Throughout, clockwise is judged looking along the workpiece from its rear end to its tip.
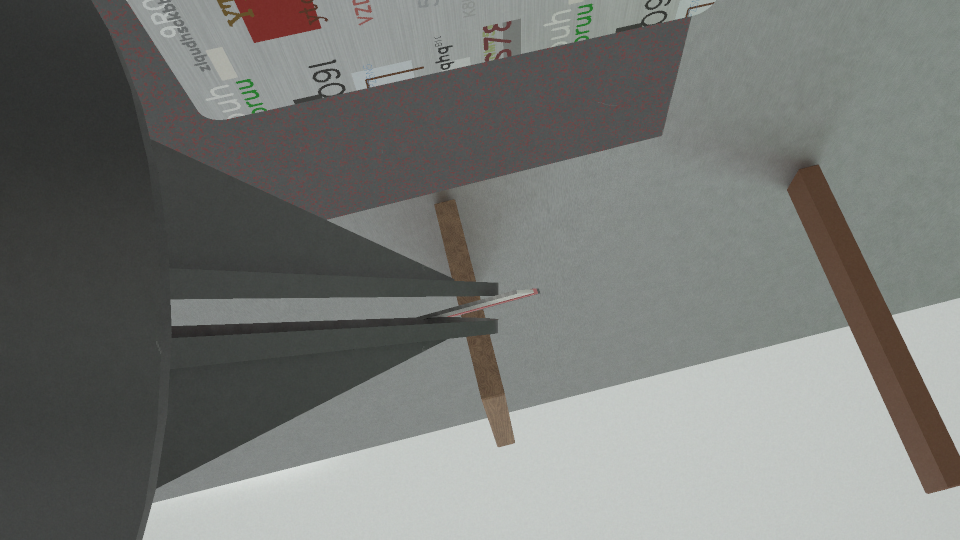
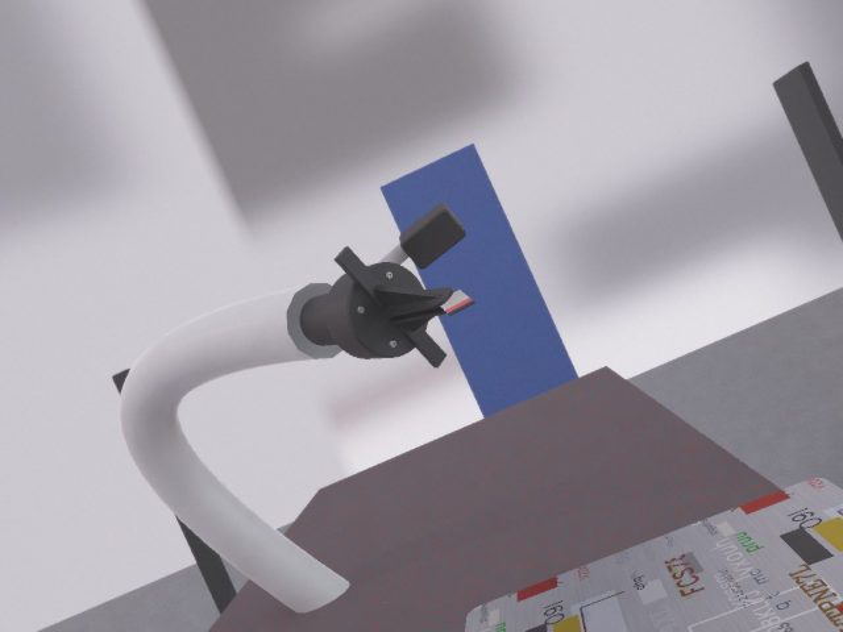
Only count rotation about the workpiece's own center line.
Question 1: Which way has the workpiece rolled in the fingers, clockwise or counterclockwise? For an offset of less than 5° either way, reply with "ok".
Counterclockwise
